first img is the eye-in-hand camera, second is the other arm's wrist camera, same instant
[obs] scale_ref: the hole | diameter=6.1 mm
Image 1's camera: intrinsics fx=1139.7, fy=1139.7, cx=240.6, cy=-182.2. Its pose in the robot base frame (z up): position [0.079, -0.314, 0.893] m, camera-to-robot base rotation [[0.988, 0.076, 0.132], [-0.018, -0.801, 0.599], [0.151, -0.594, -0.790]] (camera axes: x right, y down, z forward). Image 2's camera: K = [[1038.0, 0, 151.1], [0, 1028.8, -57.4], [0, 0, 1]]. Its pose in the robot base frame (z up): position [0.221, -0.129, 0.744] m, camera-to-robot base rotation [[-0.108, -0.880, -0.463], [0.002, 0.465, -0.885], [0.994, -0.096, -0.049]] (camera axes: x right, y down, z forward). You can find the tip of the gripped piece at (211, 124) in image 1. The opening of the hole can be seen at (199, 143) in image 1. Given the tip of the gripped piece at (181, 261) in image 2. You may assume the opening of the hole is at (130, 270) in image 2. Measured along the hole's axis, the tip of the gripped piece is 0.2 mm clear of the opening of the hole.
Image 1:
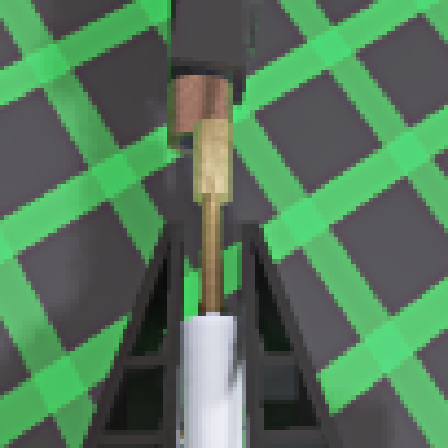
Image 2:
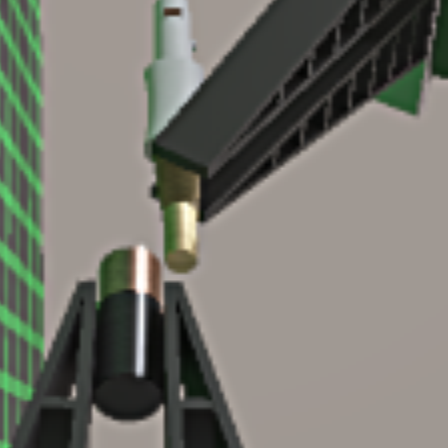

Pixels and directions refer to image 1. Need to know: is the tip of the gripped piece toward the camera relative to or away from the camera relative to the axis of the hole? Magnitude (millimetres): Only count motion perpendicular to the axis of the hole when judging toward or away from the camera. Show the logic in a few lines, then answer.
Image 1: tip at (211, 124), hole at (199, 143)
Image 2: tip at (181, 261), hole at (130, 270)
Let g be the gap along the axis, d the offset away from image 1's camera, and s the offset to the right in image 1
s ≈ 1.8 mm
In image 1 it looks -2.7 mm out along the axis: 0.93 g + 0.36 d = -2.7
In image 2 it looks 8.0 mm across the axis (right is positive): -1.0 d - 0.01 s = 8.0
Solving: g = 0.2 mm, d = -8.0 mm
Answer: toward, 8.0 mm
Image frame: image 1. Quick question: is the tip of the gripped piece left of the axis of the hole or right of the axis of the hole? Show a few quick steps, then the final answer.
Tip at (211, 124), hole at (199, 143)
Gap along the axis ≈ 0.2 mm
Pushed straight in, it lands at (211, 123)
Its miss has a component of 12.1 px right
Scale that way ≈ 6.78 px/mm
Offset = 12.1 / 6.78 = 1.8 mm
Answer: right
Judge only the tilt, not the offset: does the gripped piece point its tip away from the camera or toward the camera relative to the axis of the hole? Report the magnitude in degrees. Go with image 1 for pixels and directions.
0 deg
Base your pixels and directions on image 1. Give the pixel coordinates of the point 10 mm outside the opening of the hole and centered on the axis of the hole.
(199, 210)
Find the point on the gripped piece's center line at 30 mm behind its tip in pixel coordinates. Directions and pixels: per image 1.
(212, 347)
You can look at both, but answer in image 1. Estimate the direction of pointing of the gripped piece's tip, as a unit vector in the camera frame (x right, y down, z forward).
[-0.02, -0.80, 0.60]
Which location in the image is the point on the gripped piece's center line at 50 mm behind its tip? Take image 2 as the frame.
(174, 78)
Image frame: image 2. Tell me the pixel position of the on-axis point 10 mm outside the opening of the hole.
(131, 225)
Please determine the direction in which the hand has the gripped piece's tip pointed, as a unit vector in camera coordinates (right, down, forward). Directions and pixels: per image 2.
[0.00, 0.47, -0.89]
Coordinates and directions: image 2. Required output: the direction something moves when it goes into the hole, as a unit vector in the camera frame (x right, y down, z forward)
[0.00, 0.47, -0.89]
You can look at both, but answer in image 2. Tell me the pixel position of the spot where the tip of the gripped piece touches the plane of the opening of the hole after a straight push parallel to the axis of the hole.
(181, 262)
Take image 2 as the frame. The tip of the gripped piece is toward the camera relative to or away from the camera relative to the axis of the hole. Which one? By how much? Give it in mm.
toward, 1.6 mm
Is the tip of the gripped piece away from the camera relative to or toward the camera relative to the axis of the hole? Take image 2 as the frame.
toward
